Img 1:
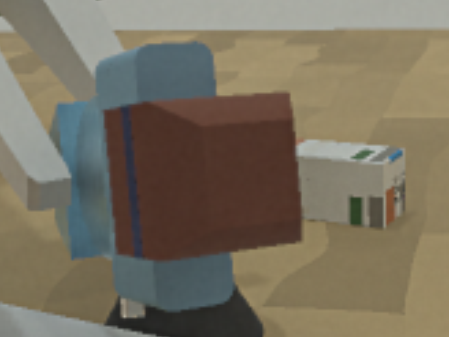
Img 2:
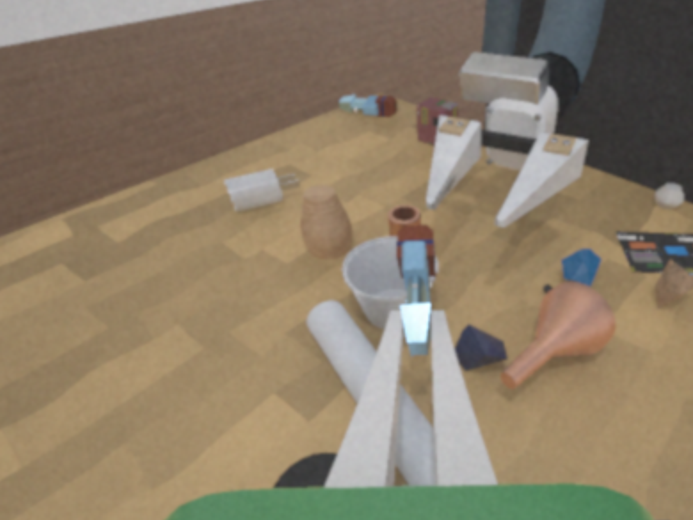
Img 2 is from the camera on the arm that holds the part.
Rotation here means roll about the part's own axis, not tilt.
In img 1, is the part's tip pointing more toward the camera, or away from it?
toward
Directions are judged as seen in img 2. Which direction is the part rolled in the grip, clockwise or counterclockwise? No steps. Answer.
counterclockwise
